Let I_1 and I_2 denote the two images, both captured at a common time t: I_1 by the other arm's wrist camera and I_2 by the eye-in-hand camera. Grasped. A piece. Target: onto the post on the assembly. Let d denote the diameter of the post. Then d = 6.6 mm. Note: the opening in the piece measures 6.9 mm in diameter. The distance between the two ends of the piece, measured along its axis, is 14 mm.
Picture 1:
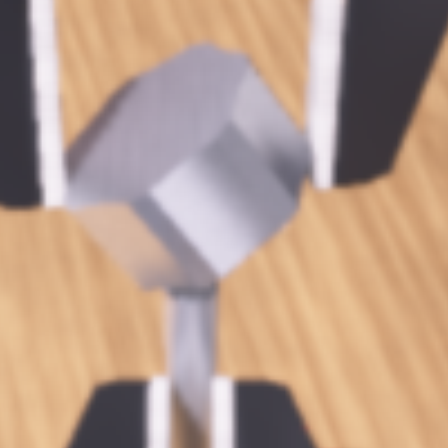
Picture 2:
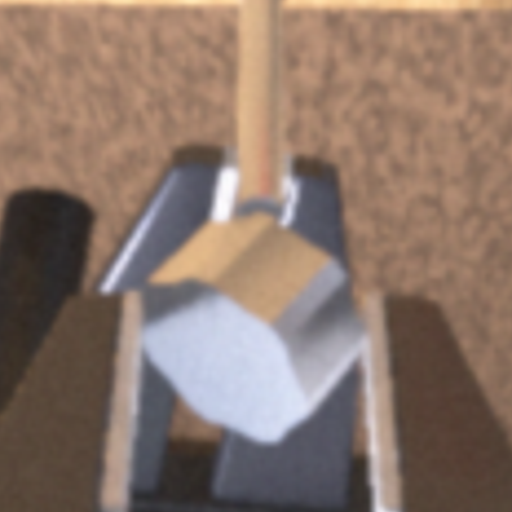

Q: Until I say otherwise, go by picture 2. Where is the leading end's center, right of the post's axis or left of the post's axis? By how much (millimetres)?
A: right, 2.7 mm
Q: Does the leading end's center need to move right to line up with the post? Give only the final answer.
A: no
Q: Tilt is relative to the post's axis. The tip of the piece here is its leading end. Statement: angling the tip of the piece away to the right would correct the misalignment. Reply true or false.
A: false
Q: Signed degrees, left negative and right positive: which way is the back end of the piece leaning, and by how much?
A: -34°
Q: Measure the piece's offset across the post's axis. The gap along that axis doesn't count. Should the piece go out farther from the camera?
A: No
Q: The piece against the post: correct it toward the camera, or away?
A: toward the camera
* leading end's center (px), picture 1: [219, 209]
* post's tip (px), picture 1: [191, 283]
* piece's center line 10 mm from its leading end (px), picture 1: [169, 147]
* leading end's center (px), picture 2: [281, 293]
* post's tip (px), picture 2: [260, 216]
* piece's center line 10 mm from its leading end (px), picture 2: [235, 341]
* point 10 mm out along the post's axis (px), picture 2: [260, 270]
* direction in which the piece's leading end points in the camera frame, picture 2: [0.56, -0.54, 0.63]
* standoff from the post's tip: 11.5 mm
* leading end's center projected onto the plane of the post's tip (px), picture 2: [280, 230]
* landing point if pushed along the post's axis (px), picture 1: [218, 293]
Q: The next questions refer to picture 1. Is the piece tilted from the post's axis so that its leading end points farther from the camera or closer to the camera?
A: farther
